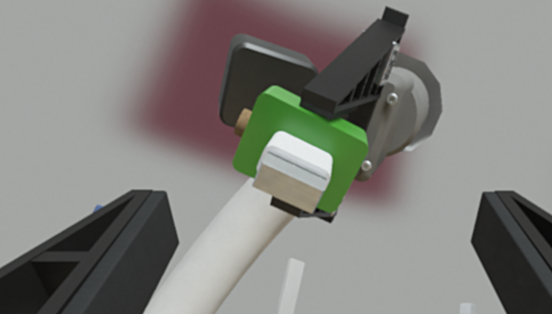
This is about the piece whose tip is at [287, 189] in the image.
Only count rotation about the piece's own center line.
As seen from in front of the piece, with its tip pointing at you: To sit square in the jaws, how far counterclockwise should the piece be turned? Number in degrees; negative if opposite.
7

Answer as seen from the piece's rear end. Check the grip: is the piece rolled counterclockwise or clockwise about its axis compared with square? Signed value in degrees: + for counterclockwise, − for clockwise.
7

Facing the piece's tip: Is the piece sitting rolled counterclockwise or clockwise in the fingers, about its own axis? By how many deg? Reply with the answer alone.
7° clockwise
